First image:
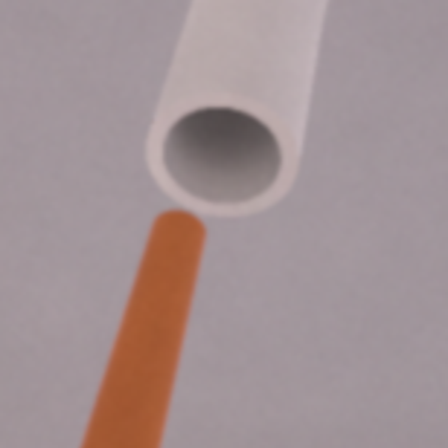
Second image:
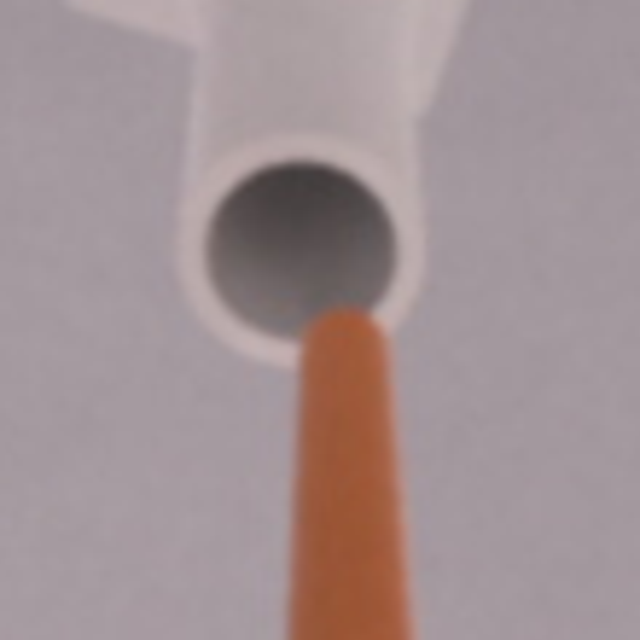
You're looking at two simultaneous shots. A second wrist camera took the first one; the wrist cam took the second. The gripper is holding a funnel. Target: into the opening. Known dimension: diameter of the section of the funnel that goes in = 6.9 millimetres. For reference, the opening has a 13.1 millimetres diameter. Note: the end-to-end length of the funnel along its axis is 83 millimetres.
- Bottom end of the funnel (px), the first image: (178, 231)

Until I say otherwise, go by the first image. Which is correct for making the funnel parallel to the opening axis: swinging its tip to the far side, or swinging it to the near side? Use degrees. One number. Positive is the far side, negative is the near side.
0
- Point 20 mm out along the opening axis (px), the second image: (300, 387)
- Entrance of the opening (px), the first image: (221, 156)
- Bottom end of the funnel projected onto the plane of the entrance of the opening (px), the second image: (340, 242)
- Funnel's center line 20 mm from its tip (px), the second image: (346, 508)
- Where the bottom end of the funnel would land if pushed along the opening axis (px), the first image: (203, 141)
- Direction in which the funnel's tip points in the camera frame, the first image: [0.28, -0.62, 0.73]
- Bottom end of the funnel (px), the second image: (343, 350)
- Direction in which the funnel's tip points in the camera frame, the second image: [-0.01, -0.59, 0.80]
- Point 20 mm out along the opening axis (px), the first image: (192, 270)

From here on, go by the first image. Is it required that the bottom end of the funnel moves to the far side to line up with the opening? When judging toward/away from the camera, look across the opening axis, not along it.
Yes

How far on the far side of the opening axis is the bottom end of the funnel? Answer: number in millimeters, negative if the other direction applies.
-1.5
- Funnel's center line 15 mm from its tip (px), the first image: (152, 331)
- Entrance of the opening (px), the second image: (301, 253)
